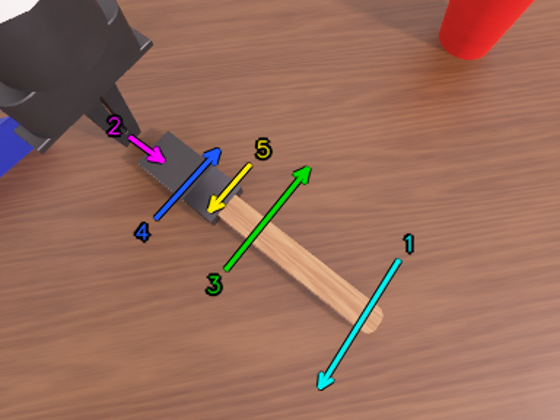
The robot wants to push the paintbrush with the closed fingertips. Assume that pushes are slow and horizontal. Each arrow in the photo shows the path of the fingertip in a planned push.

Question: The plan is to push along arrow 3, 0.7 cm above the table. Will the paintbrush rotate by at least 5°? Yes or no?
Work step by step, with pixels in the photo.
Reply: The push goes from [226, 268] to [307, 169].
In the photo, it goes mostly up.
The center of mass is at [243, 218].
The push's line passes right of the center of mass.
Pushing up, right of the center of mass, turns it counterclockwise.
Answer: Yes
